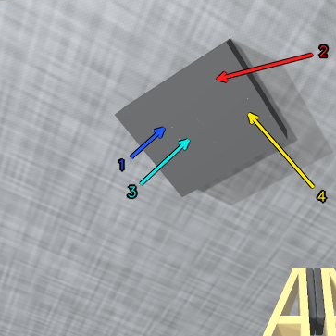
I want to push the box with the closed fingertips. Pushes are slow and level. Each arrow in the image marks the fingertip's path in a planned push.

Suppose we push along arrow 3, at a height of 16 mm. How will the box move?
It slides along with almost no turn.
